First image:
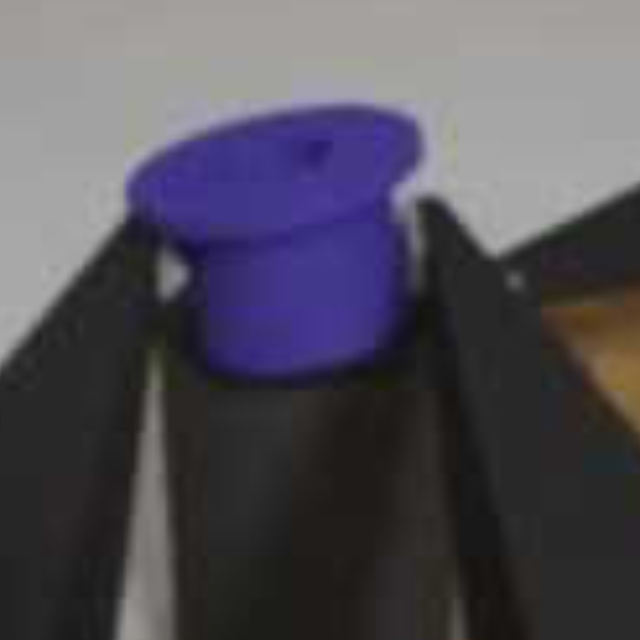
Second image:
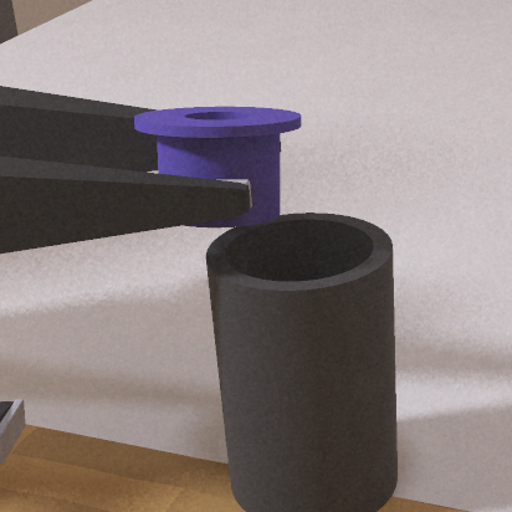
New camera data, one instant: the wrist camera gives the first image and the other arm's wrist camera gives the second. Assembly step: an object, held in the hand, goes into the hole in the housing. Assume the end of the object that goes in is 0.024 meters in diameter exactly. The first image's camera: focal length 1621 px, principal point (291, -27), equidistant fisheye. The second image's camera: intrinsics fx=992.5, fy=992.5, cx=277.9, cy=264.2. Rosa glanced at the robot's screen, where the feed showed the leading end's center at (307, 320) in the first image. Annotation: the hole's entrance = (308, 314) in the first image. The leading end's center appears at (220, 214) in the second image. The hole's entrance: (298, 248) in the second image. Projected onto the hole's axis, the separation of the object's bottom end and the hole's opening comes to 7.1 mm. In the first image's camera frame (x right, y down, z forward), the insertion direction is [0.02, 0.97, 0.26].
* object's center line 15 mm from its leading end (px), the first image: (280, 197)
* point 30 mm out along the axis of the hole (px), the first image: (305, 80)
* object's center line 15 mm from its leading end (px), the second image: (218, 139)
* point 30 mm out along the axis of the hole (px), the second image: (289, 101)
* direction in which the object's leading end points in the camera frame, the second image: [0.00, 0.96, 0.26]
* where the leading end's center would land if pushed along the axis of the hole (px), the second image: (223, 246)
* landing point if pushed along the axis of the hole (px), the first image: (308, 377)
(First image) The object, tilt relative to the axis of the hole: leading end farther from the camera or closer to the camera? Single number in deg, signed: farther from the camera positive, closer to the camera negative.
-1.7
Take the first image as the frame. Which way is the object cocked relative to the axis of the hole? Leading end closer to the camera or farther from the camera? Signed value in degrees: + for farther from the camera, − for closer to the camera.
-1.7
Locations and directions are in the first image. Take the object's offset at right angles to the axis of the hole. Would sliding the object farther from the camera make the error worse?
No
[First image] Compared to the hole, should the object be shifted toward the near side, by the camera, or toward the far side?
Toward the far side, 15.6 mm.
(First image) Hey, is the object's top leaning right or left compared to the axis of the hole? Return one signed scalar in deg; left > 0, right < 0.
10.3
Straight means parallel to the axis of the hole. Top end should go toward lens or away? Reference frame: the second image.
toward
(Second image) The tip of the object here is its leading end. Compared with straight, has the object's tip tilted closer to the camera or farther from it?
Closer to the camera.
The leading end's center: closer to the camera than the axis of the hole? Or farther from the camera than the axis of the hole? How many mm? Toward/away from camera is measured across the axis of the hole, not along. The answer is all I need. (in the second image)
farther, 4.0 mm
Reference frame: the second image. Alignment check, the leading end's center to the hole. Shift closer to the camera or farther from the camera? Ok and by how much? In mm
closer, 4.0 mm
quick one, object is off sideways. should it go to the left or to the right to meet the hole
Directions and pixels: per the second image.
to the right
